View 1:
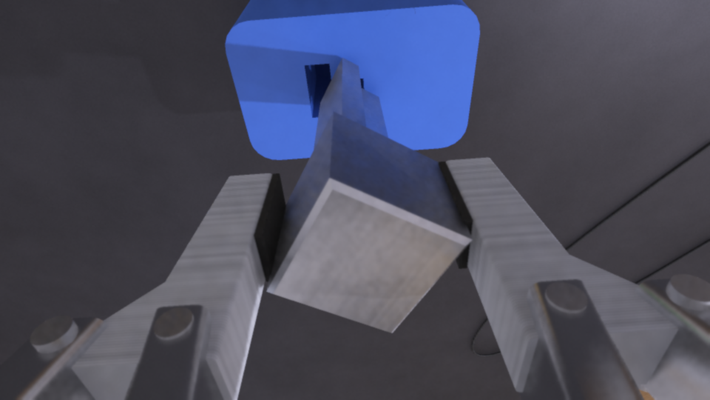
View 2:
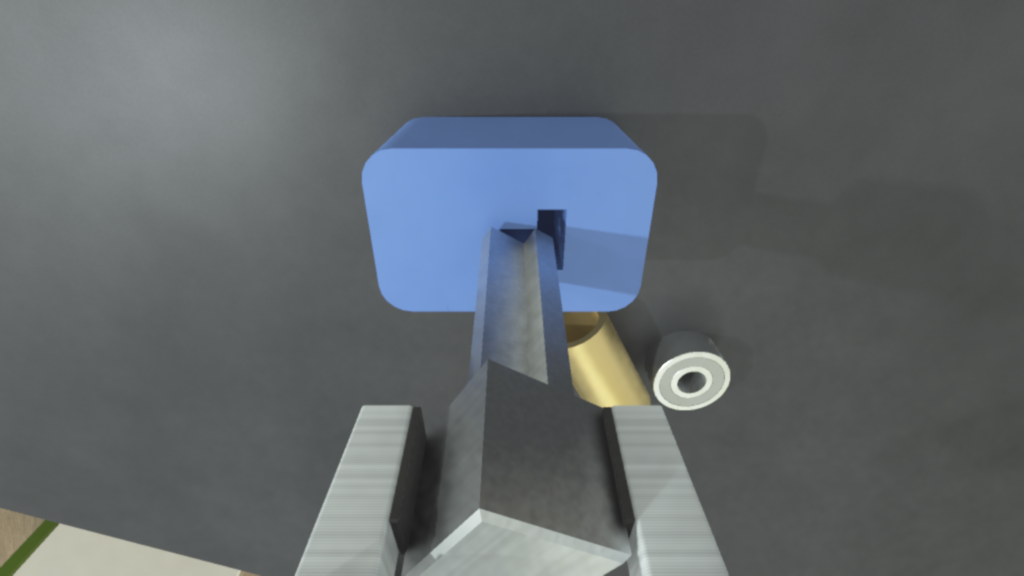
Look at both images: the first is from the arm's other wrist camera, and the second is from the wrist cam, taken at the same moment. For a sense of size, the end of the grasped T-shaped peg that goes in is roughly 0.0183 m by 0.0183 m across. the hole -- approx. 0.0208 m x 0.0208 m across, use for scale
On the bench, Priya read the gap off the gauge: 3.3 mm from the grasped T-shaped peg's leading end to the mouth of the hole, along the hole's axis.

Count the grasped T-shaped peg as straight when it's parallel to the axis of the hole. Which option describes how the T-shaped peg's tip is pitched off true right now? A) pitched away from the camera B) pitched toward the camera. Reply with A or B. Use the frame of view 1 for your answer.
A
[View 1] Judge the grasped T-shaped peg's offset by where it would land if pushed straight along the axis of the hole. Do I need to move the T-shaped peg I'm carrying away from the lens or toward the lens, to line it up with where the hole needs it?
I need to move it away from the lens.
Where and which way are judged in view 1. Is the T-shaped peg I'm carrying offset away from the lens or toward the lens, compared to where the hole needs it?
It's offset toward the lens.
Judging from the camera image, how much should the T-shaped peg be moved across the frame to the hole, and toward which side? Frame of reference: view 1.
6 mm toward the left
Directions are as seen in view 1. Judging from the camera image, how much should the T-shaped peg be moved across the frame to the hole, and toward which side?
6 mm toward the left
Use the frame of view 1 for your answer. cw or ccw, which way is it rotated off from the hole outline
cw
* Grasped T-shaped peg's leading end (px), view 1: (353, 92)
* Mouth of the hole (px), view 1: (336, 90)
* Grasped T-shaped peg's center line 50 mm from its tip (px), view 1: (357, 153)
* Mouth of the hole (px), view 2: (532, 240)
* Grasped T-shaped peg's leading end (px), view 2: (512, 246)
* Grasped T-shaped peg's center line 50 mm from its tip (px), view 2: (512, 363)
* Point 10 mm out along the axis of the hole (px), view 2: (533, 254)
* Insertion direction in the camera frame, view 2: [0.00, -0.50, 0.87]
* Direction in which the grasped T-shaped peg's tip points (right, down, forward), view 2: [0.00, -0.60, 0.80]
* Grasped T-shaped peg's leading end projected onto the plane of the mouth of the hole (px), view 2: (512, 242)
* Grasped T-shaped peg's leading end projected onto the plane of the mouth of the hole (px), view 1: (353, 88)
